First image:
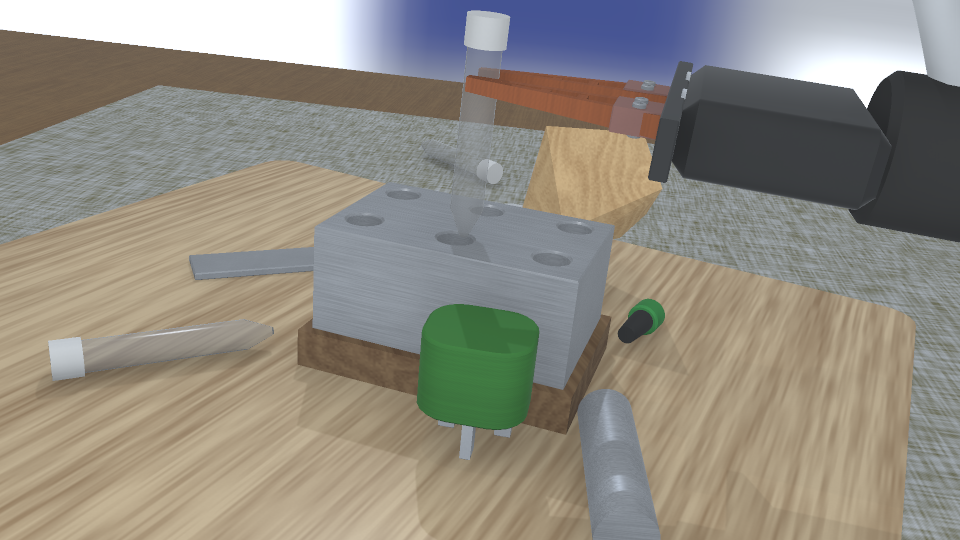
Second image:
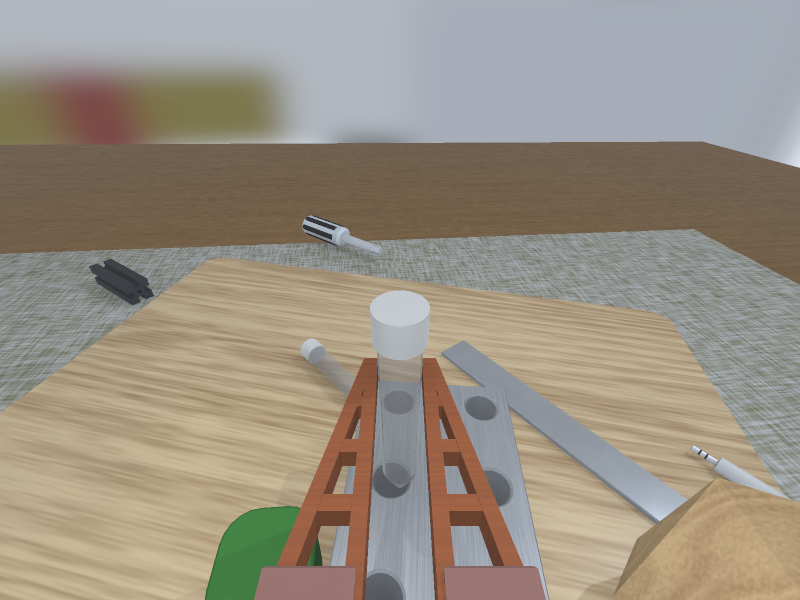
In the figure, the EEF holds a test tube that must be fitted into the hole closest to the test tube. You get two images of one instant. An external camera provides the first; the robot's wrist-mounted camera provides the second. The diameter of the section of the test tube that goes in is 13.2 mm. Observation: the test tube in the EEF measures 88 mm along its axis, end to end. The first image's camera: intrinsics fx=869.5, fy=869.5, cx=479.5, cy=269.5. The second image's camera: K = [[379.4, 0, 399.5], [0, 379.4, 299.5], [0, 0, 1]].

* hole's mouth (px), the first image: (455, 238)
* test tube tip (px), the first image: (463, 235)
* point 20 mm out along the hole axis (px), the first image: (459, 190)
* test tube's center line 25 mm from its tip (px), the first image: (470, 177)
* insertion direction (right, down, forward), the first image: [-0.09, 0.92, 0.38]
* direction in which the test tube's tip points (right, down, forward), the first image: [-0.11, 0.91, 0.41]
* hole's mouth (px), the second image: (391, 478)
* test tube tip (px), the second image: (400, 483)
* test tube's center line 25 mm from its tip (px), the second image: (400, 446)
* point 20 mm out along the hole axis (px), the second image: (391, 447)
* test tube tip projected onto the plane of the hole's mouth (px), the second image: (400, 484)
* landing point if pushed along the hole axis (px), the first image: (463, 236)
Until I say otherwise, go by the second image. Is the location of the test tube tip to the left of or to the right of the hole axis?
right
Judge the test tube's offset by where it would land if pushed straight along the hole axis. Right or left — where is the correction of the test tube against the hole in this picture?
Left
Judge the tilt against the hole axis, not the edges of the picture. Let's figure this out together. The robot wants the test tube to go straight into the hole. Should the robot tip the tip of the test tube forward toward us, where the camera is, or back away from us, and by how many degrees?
Forward toward us, 2 degrees.
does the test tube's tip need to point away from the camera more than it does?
no
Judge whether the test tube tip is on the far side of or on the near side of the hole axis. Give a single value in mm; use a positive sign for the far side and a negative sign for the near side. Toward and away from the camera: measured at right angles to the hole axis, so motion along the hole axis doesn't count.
-2.3
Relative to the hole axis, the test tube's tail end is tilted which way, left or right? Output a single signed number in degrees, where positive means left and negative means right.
1
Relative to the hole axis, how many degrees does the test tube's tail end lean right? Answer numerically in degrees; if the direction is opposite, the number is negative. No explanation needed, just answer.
-1
